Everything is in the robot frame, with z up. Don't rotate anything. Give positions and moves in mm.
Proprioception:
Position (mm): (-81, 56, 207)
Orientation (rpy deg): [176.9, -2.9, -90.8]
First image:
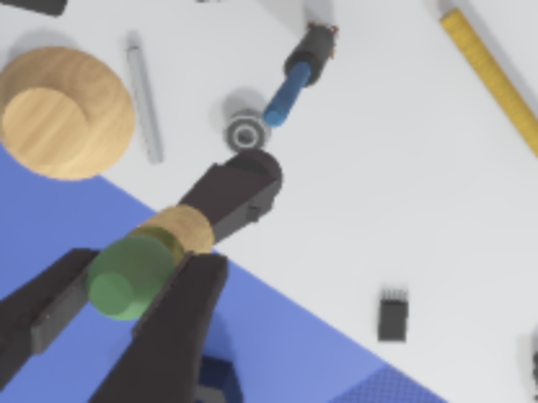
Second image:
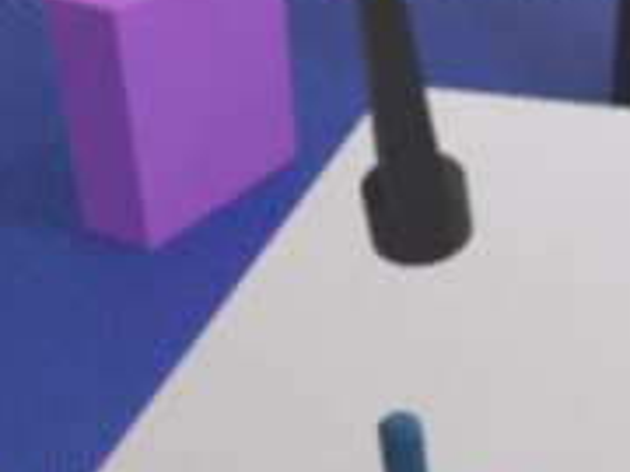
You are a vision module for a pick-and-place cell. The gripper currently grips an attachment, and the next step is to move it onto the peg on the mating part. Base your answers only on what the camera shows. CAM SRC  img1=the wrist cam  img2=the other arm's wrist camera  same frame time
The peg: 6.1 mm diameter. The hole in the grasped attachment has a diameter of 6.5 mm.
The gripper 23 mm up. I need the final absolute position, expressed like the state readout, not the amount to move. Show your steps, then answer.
Now at (-81, 56, 207)
Move by (0, 0, 23)
x: -81 + 0 = -81
y: 56 + 0 = 56
z: 207 + 23 = 230
Final answer: (-81, 56, 230)
